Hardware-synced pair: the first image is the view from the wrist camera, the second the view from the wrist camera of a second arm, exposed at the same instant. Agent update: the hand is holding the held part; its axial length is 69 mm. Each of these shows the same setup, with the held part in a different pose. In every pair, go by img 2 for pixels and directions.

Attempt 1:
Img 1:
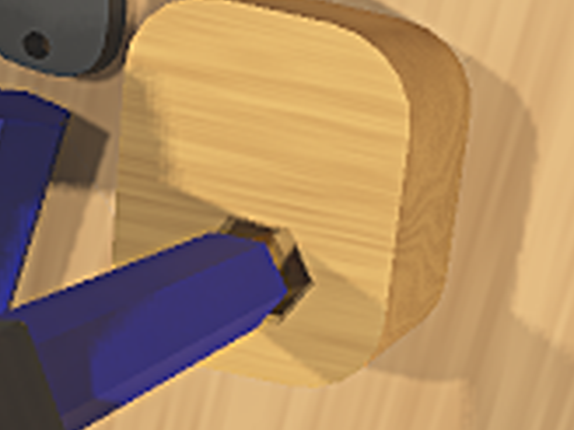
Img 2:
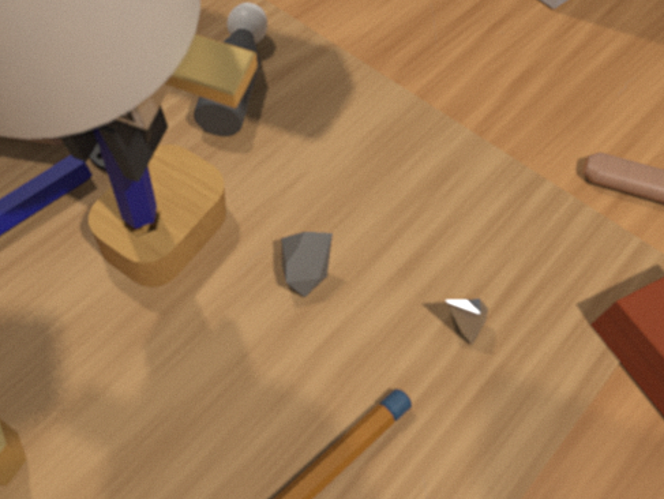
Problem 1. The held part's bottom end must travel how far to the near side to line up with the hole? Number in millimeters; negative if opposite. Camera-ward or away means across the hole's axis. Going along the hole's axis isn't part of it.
0
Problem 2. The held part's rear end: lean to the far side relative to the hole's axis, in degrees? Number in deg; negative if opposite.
-0.5
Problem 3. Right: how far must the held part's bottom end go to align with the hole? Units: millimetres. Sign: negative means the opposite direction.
0
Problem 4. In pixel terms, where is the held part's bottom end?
(139, 213)
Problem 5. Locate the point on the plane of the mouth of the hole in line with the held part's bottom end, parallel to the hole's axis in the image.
(141, 218)

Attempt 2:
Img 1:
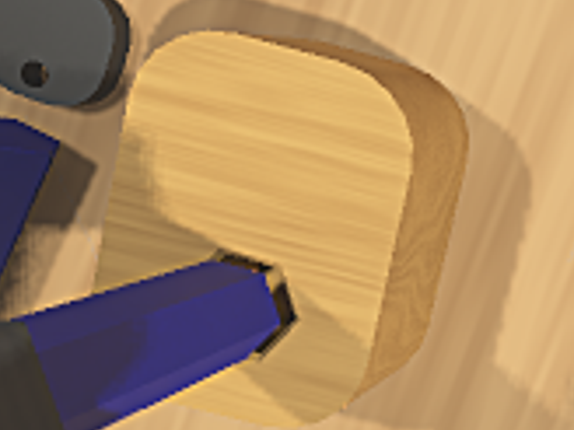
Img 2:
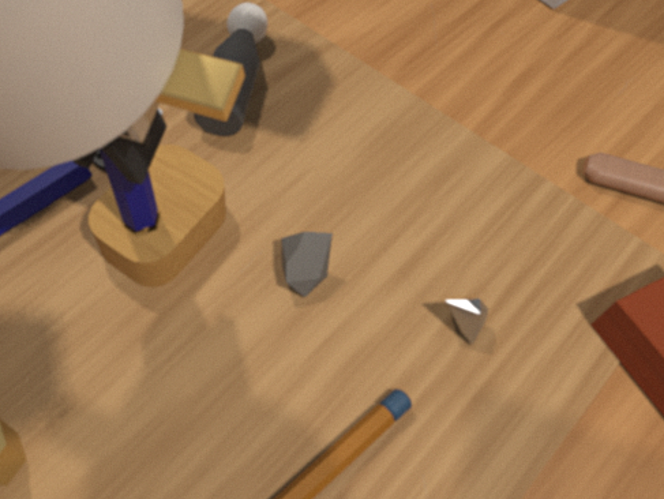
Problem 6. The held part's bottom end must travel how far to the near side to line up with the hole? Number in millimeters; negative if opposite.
0
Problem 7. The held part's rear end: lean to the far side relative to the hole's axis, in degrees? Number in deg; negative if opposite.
0.0
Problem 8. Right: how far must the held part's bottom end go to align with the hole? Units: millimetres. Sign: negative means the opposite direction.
0
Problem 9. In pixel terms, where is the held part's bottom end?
(140, 215)
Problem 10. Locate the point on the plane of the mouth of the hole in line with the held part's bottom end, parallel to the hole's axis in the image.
(141, 218)

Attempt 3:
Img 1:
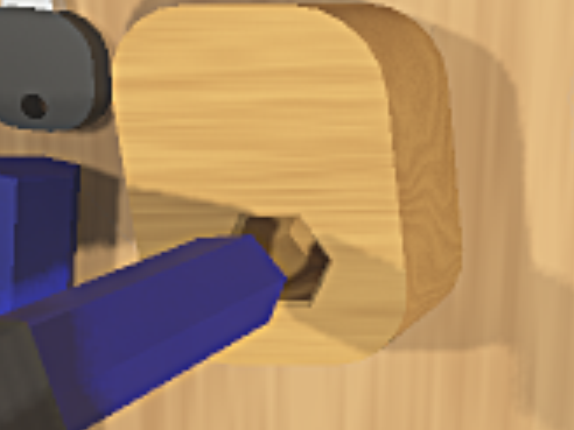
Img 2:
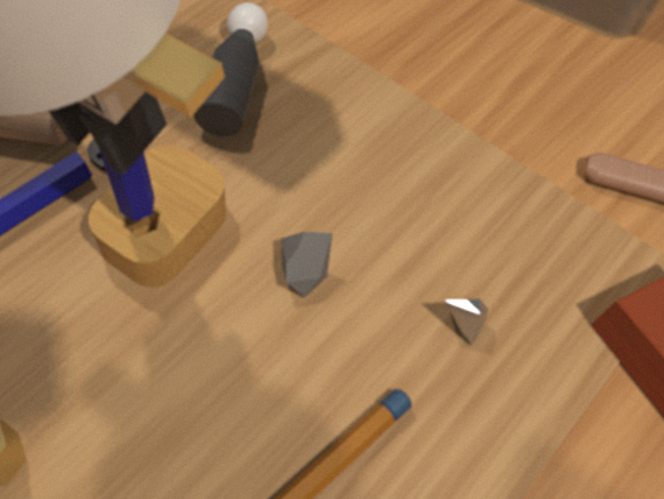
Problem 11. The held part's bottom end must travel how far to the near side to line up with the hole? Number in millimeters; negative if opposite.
0
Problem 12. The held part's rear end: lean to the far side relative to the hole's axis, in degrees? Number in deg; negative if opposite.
0.0
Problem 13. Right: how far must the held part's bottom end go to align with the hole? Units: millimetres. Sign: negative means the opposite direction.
0
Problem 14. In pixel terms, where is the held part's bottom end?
(137, 205)
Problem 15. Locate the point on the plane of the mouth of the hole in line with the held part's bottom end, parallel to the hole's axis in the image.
(141, 218)

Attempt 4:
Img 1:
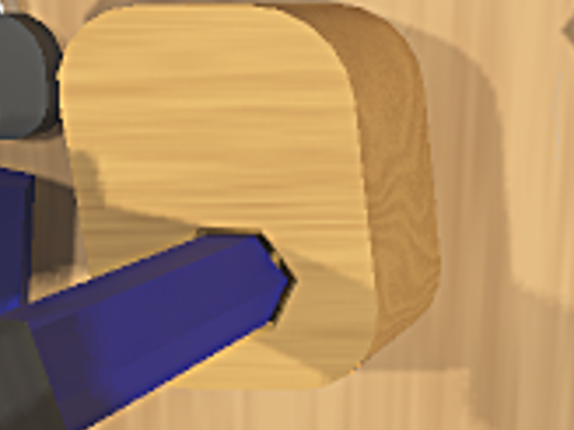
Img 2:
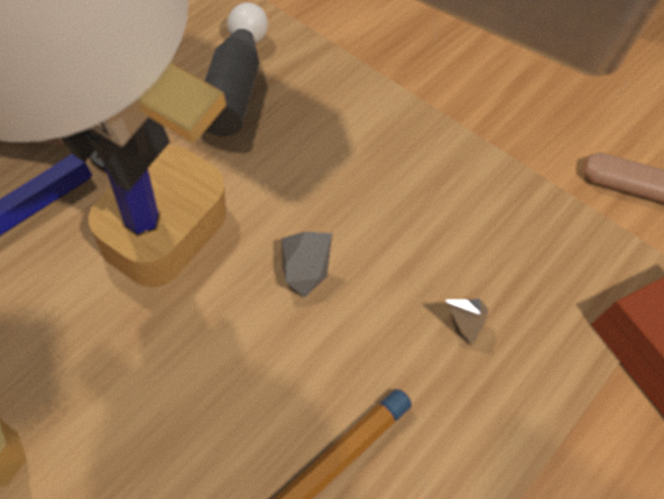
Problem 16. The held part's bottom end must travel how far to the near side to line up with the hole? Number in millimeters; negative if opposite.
0
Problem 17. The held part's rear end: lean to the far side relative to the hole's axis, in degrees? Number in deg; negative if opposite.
0.0
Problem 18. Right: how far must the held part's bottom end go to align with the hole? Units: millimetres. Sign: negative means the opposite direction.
0
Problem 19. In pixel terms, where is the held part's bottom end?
(141, 218)
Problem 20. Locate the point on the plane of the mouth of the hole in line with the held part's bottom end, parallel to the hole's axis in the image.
(141, 218)

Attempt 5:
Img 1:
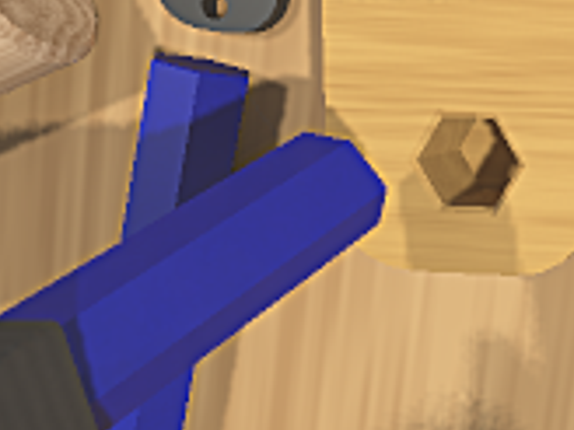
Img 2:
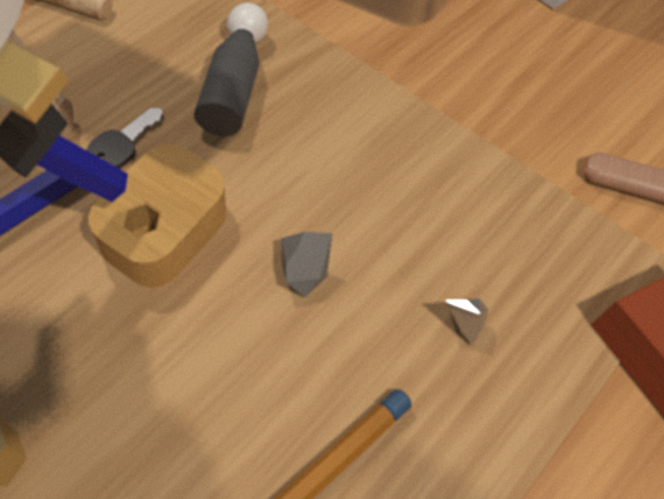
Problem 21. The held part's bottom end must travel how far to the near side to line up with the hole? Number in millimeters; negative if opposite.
7
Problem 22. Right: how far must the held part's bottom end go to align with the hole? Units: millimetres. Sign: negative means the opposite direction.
6
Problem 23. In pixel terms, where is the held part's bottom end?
(115, 185)
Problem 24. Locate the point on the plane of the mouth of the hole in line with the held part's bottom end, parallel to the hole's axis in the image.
(122, 207)
